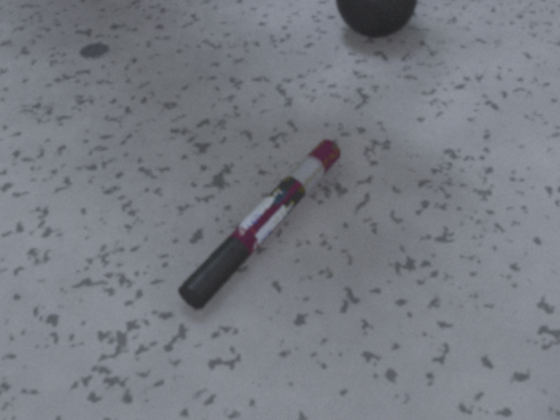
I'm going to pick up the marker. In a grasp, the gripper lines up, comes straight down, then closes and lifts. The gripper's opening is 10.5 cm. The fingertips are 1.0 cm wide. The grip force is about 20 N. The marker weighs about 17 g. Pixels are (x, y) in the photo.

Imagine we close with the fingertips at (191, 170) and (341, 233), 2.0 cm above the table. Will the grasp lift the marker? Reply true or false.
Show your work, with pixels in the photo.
Way in: clear.
Between the pads: nothing. They close 0.4 cm short of it.
Answer: false
